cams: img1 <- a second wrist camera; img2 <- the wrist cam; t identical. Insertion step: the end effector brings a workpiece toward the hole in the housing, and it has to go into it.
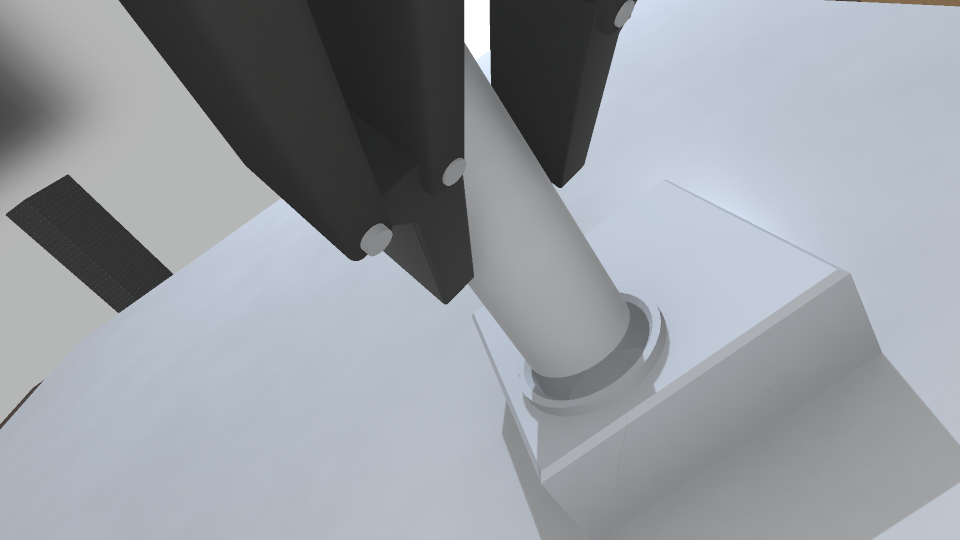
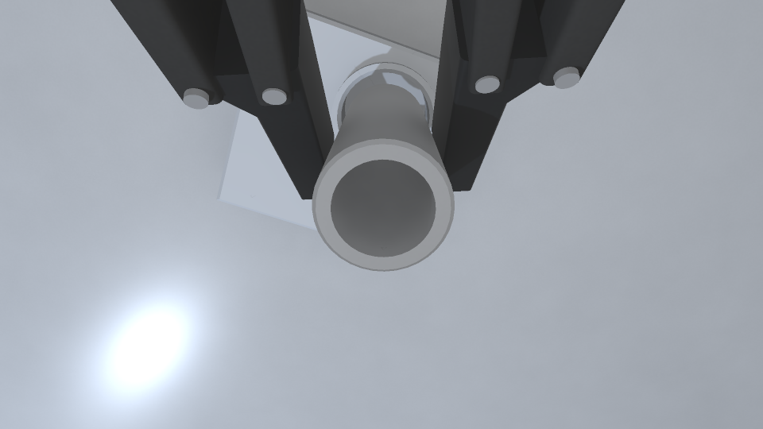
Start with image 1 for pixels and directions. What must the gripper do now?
It's lined up and straight, so push it straight in.
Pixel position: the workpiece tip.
(576, 333)
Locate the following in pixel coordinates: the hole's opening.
(585, 342)
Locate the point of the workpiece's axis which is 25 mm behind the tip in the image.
(529, 264)
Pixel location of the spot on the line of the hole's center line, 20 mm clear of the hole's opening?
(547, 290)
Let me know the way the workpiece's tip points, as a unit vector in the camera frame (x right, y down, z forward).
[0.54, 0.74, 0.41]
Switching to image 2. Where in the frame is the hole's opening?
(385, 118)
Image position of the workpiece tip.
(385, 123)
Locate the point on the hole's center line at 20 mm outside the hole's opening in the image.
(385, 129)
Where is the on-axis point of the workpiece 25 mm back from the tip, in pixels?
(384, 138)
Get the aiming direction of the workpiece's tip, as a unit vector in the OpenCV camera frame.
[0.01, -0.37, 0.93]
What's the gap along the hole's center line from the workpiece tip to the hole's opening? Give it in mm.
3.2 mm
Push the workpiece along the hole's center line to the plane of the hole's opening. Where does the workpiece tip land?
(385, 122)
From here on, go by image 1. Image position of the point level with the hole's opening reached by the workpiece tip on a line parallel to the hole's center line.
(582, 341)
